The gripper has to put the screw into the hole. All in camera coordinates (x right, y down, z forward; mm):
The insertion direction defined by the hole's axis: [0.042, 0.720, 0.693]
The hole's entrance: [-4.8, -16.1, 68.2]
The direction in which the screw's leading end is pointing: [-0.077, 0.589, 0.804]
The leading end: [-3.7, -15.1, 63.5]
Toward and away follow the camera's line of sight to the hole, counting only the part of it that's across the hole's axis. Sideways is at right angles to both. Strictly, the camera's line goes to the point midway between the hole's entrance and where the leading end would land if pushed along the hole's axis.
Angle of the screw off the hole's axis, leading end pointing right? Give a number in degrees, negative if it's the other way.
-6

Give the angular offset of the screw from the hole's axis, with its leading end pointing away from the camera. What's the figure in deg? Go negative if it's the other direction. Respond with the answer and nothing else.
10

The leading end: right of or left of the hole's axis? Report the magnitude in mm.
Right, 1 mm

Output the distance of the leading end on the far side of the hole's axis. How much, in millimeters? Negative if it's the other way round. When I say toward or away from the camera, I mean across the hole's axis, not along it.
-4
